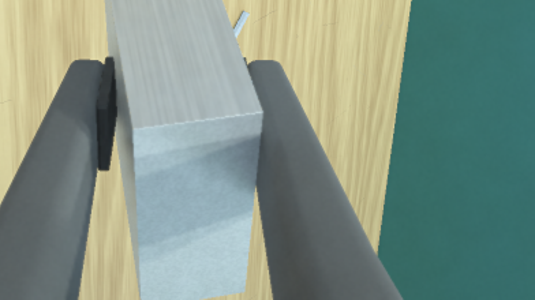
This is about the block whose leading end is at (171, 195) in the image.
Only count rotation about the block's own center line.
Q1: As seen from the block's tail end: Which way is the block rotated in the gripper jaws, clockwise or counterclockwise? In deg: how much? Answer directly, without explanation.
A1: 10° counterclockwise
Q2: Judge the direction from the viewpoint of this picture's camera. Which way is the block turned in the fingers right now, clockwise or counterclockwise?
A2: counterclockwise
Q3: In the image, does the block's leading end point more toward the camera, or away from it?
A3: away
